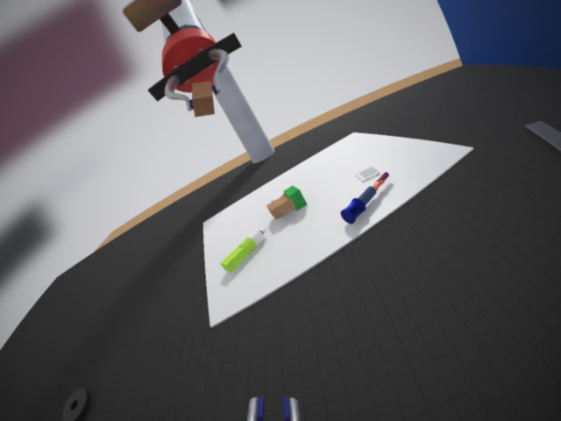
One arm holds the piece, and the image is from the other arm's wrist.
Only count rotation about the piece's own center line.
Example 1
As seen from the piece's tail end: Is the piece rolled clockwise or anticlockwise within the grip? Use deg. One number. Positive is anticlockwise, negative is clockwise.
+26
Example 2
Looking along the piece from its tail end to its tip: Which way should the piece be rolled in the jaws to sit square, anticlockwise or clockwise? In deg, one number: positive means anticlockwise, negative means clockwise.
-26
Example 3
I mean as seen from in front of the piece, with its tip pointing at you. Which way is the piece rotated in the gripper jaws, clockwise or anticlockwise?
Clockwise
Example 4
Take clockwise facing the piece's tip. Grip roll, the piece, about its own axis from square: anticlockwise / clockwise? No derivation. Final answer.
Clockwise
